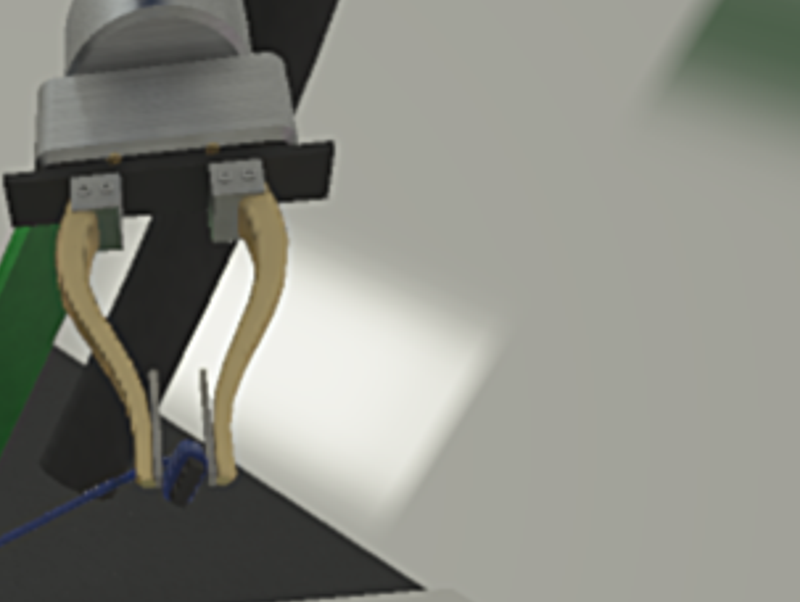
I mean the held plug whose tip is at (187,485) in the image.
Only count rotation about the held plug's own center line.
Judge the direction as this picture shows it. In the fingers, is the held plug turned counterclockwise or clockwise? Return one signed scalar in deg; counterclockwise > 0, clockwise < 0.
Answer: -30

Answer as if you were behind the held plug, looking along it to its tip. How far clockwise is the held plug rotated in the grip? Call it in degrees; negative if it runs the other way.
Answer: -30

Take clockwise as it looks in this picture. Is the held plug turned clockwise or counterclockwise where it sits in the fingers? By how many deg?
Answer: 30° clockwise

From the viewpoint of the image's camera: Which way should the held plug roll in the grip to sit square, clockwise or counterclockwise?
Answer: Counterclockwise

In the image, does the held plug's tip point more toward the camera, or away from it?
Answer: Toward
